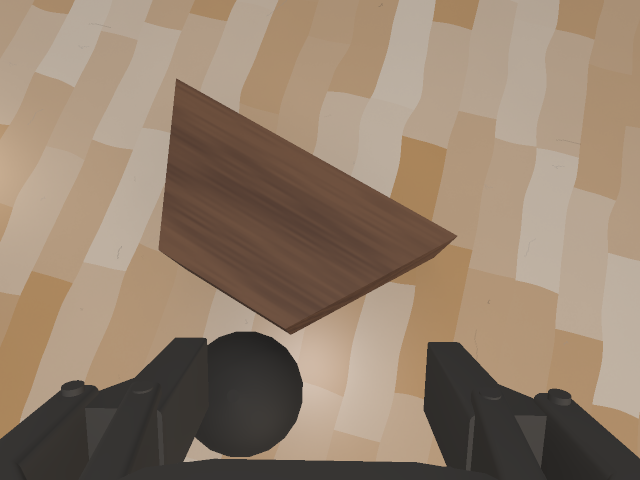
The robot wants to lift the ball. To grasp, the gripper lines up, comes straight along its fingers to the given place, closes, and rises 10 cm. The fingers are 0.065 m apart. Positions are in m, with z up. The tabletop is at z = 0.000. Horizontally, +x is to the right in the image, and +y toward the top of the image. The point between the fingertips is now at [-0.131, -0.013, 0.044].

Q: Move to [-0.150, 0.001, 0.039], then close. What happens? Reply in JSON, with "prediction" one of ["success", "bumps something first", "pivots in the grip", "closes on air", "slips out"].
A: {"prediction": "slips out"}

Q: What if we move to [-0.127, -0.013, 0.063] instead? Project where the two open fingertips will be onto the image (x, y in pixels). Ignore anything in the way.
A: [206, 375] and [457, 379]

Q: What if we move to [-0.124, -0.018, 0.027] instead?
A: [239, 387] and [435, 391]

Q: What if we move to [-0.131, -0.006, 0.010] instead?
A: [229, 350] and [403, 353]

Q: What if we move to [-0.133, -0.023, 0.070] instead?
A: [173, 420] and [445, 424]
